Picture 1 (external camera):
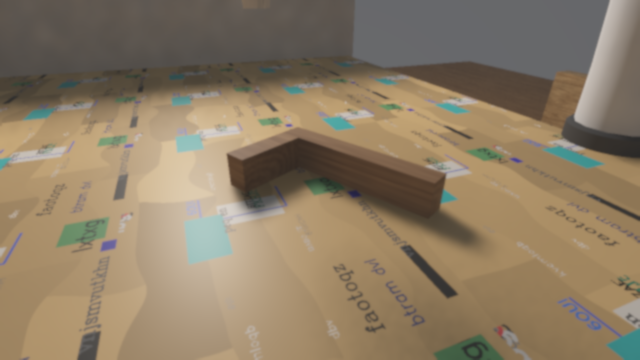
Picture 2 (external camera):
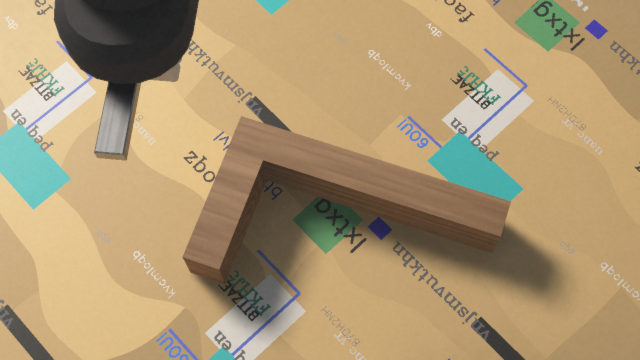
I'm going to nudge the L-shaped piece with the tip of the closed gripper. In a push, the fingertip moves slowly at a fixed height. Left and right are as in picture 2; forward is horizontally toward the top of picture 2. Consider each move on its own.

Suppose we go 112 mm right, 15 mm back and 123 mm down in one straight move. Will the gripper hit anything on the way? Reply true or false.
true

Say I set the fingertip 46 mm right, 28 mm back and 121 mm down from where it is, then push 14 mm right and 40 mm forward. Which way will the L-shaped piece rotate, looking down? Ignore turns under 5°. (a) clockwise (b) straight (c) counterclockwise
a

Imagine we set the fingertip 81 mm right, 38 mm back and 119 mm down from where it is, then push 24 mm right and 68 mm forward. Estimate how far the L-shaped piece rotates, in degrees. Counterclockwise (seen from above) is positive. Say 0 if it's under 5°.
33

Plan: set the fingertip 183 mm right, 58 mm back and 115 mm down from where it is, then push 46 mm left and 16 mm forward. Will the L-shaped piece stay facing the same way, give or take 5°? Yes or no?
Yes
